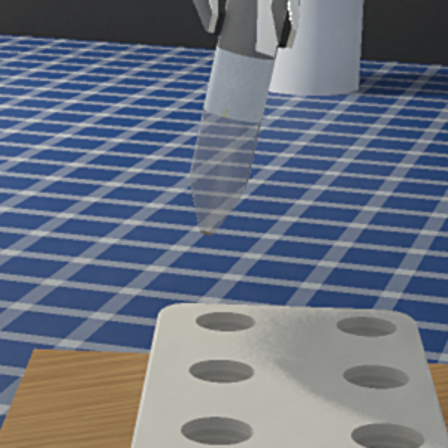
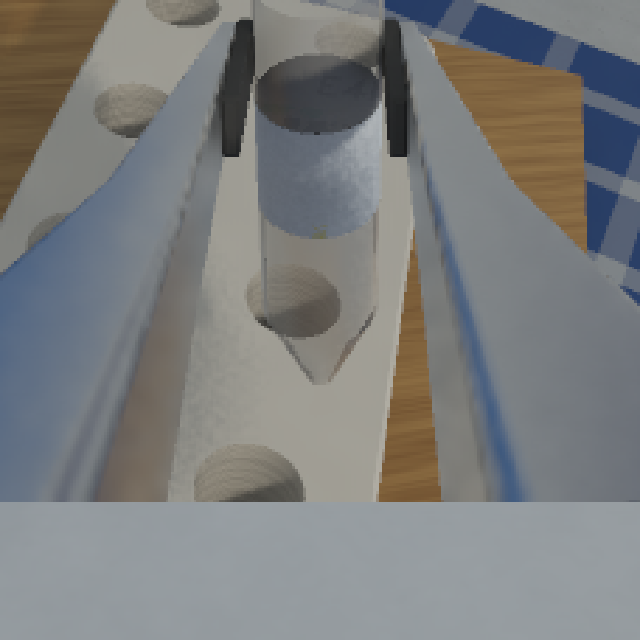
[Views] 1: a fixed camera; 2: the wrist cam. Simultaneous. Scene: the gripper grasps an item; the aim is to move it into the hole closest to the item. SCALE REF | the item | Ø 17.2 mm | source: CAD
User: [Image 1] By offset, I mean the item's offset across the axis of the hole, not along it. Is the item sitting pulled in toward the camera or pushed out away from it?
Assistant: Pulled in toward the camera, 2 mm.

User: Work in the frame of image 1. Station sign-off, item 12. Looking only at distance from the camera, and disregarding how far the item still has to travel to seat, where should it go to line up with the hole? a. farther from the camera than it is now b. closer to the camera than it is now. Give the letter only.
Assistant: a

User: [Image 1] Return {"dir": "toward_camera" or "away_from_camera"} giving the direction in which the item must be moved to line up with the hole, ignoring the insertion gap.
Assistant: {"dir": "away_from_camera"}

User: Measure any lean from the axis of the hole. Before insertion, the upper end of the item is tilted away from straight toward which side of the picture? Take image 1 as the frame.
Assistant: Right

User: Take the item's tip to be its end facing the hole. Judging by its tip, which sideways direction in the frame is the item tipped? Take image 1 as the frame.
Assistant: Left

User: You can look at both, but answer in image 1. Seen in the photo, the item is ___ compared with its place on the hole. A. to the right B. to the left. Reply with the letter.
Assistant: B

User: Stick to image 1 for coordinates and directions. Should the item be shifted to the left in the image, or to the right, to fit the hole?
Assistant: It should be shifted to the right.

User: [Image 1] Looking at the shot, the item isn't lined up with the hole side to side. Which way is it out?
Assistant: Left
